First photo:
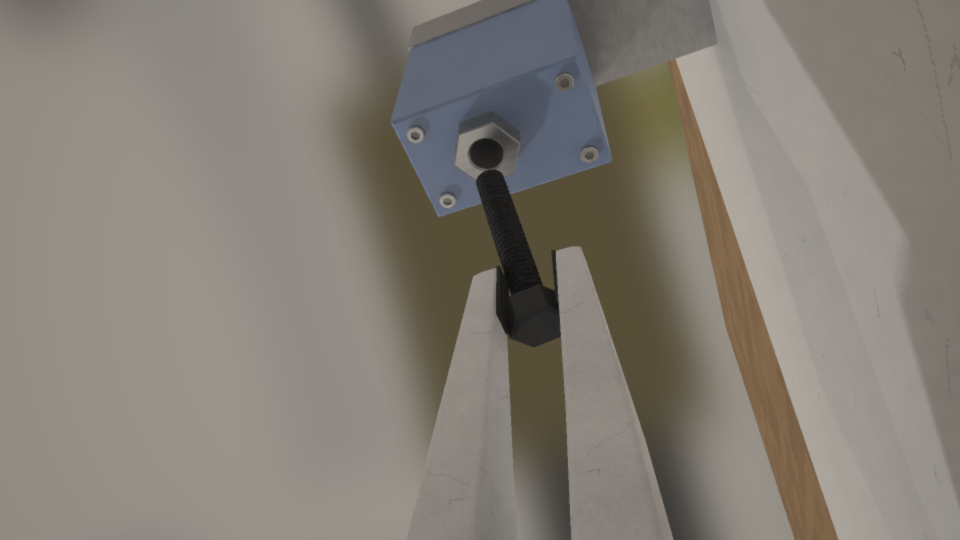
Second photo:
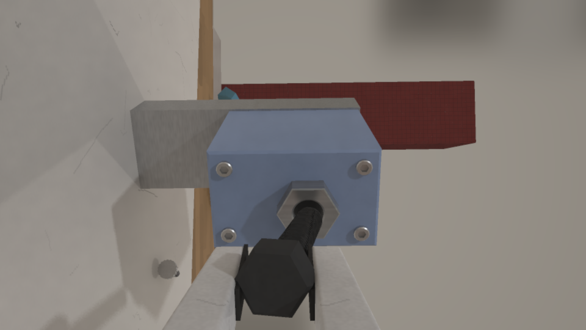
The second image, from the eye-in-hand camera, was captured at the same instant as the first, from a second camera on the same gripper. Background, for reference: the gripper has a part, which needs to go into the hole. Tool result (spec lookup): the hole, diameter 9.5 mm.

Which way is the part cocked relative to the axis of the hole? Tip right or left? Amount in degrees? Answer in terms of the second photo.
8° right
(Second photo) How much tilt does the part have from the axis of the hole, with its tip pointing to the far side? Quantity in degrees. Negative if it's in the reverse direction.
+15
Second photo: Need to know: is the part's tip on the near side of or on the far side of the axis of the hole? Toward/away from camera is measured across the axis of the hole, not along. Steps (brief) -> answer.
The second photo: tip at (309, 220), hole at (308, 214)
The first photo: tip at (489, 180), hole at (486, 154)
Let g be the gap along the axis, d the offset away from the second photo's camera, and s the offset to the right in the second photo
s ≈ 0.2 mm
In the second photo it looks 1.6 mm out along the axis: 0.44 g + 0.9 d = 1.6
In the first photo it looks 6.7 mm out along the axis: 0.47 g - 0.78 d + 0.4 s = 6.7
Solving: g = 9.4 mm, d = -2.8 mm
=> Near side
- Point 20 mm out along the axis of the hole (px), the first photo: (484, 192)
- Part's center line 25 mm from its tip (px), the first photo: (511, 244)
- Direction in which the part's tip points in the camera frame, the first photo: [-0.21, -0.71, 0.67]
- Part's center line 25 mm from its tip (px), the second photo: (295, 243)
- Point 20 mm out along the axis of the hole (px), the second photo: (310, 247)
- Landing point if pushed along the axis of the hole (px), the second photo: (308, 206)
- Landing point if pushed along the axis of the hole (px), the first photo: (490, 163)
